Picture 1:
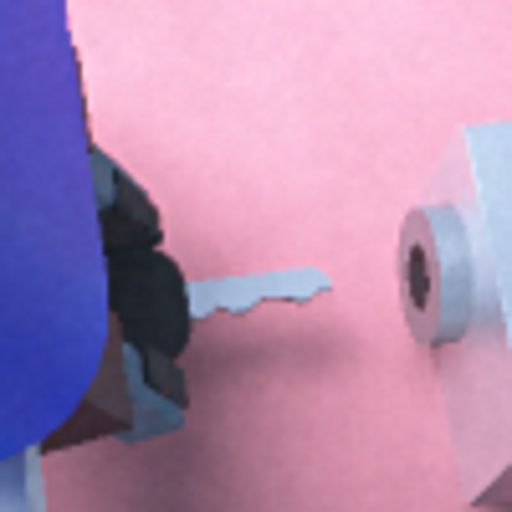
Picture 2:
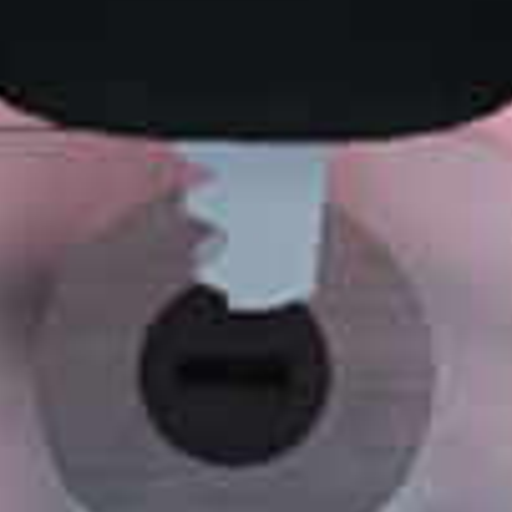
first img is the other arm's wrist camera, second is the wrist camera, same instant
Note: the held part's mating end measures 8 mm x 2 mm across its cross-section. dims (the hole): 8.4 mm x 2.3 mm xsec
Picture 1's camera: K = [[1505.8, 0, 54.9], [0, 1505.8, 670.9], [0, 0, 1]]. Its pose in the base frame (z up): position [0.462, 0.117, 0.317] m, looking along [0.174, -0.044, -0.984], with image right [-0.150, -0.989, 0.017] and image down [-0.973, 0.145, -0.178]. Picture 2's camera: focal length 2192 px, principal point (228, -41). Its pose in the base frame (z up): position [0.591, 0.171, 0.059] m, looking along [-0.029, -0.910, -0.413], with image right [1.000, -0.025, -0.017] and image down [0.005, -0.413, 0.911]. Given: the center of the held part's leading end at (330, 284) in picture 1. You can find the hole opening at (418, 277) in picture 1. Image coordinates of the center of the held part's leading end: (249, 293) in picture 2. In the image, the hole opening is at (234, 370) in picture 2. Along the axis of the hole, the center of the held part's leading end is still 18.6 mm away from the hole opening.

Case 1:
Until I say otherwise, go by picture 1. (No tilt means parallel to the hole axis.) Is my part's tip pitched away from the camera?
No.
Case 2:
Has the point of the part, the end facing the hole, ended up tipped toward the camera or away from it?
Toward the camera
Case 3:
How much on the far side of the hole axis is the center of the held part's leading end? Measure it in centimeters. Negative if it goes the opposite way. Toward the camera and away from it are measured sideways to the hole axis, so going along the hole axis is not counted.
0.09
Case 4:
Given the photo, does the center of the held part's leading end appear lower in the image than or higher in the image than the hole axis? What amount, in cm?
higher, 0.11 cm
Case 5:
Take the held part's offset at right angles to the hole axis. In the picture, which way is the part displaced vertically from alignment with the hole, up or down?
Up
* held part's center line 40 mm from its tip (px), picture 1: (142, 308)
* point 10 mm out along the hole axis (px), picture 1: (371, 283)
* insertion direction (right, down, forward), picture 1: [0.99, -0.14, 0.04]
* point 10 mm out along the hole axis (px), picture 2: (231, 334)
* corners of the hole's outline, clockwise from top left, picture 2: (176, 354), (292, 355), (292, 387), (175, 385)
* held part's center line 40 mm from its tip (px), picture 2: (252, 39)
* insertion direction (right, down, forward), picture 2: [0.02, 0.41, 0.91]
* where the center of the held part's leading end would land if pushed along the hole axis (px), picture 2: (253, 364)
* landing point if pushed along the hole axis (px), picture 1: (416, 272)
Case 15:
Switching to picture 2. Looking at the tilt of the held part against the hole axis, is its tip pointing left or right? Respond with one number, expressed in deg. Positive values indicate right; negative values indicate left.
-1
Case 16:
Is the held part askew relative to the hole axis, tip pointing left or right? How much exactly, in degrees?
left, 1°
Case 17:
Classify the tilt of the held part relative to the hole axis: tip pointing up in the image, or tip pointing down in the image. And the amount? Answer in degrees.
down, 2°
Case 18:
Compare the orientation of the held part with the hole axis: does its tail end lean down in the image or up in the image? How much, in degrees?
up, 2°
